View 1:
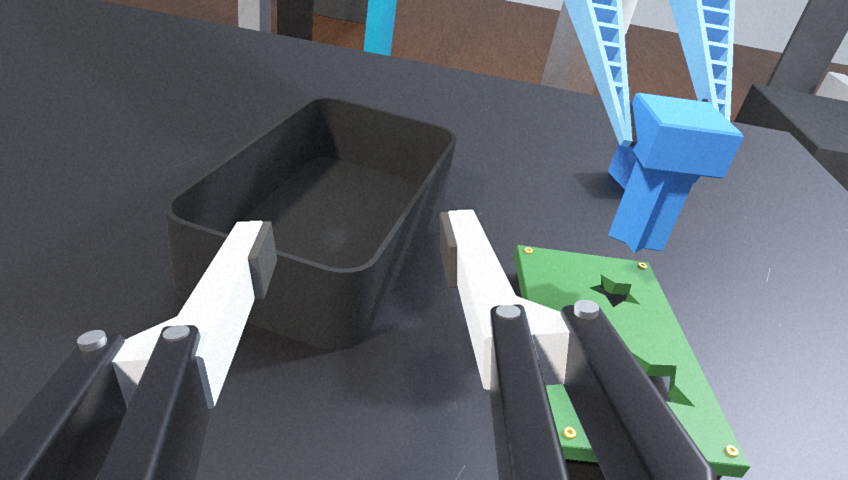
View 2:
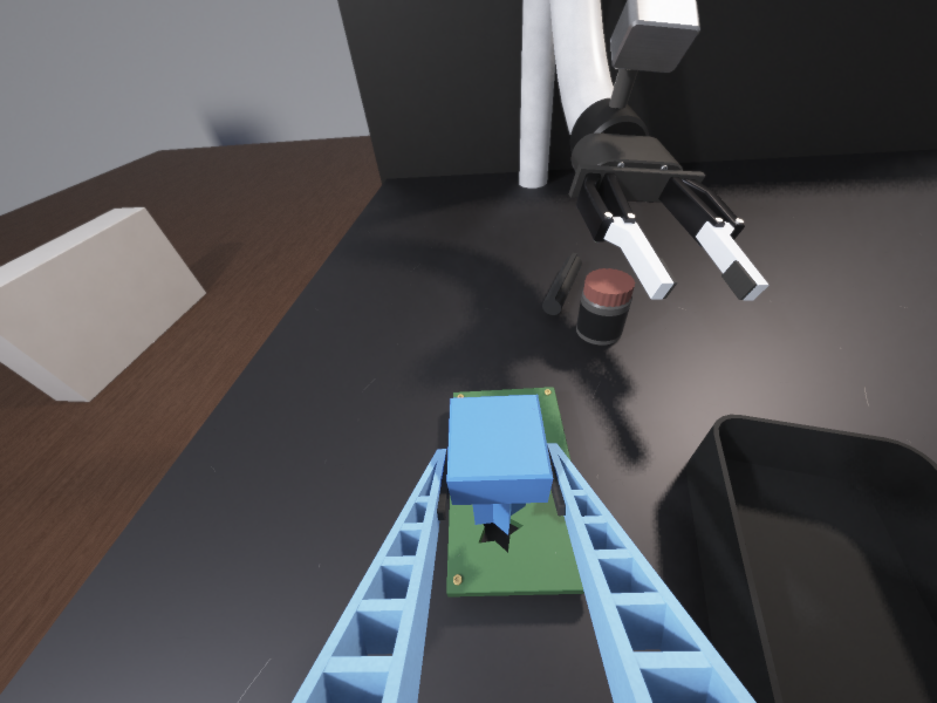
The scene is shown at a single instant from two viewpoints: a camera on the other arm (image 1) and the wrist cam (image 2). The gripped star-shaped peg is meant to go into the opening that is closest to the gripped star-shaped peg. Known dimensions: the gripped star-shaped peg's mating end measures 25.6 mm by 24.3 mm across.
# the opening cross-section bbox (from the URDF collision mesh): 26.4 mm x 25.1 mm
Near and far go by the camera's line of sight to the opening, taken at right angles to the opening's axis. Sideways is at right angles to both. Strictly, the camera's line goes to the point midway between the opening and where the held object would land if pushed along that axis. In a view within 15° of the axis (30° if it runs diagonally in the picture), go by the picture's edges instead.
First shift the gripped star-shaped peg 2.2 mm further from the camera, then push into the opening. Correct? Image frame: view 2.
Yes. It's already straight, so go ahead.
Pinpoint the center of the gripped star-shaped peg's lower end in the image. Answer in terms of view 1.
(634, 240)
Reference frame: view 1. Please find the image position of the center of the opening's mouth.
(614, 291)
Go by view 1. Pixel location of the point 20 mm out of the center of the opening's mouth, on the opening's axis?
(628, 260)
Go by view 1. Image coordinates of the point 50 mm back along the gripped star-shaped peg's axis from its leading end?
(673, 146)
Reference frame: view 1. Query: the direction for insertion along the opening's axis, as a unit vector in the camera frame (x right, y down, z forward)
[-0.15, 0.81, 0.57]
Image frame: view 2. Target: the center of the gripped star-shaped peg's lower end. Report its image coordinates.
(497, 508)
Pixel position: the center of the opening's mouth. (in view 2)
(498, 526)
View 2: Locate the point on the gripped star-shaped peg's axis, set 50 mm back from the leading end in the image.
(496, 455)
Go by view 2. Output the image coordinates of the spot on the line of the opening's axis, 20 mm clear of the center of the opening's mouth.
(497, 511)
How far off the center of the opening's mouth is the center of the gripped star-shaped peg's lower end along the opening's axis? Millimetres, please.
30.0 mm
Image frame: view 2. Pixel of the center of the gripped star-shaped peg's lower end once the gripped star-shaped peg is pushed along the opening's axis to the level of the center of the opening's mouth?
(498, 530)
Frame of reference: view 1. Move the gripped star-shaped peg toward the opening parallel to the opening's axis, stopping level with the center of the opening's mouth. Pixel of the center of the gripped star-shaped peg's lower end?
(613, 288)
